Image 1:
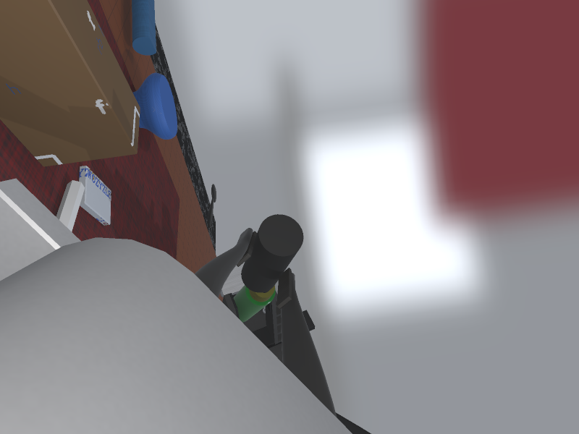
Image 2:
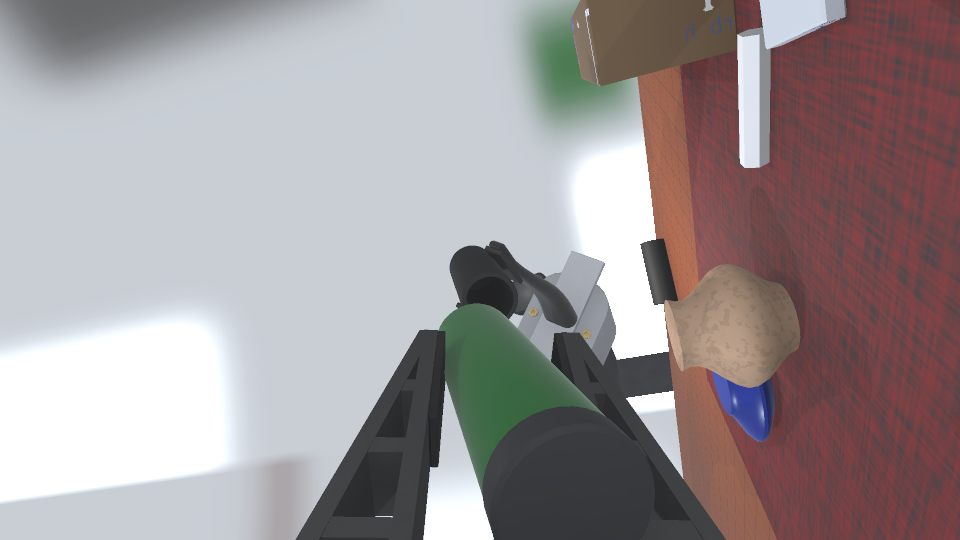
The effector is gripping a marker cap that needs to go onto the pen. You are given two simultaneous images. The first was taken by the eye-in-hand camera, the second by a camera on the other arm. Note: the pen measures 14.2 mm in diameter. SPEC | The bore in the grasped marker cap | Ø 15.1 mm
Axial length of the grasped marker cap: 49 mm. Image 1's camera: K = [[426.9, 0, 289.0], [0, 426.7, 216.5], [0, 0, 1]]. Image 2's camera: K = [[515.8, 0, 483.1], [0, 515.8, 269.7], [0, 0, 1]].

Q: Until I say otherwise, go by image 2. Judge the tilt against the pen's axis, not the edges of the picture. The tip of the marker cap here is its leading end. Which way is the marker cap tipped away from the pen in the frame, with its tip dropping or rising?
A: dropping
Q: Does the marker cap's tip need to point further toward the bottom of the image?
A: No
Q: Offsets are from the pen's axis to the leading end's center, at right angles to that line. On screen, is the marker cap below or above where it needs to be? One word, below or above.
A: above
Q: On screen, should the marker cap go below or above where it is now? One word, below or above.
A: below
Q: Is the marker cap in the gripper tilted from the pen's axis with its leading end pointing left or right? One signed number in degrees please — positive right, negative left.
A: -2.4
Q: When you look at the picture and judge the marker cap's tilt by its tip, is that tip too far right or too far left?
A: The tip is too far left.
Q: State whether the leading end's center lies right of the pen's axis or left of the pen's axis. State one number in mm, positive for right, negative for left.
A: 12
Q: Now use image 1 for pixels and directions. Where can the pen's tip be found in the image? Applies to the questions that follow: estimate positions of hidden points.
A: [266, 284]
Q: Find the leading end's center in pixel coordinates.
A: [259, 274]
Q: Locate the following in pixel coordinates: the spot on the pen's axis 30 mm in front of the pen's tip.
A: [282, 269]
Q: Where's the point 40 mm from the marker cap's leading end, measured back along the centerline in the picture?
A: [276, 243]
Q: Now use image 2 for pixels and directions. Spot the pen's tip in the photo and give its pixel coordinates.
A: [466, 327]
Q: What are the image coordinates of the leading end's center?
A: [490, 300]
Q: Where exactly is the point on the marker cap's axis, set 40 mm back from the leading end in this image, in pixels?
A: [474, 272]
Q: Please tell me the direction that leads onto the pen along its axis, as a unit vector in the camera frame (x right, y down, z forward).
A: [0.18, 0.14, -0.97]
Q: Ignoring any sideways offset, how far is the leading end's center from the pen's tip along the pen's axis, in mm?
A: 29 mm
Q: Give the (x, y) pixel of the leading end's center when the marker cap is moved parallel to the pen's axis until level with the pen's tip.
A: [511, 321]
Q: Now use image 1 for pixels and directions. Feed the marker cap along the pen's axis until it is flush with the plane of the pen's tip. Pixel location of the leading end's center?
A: [246, 288]
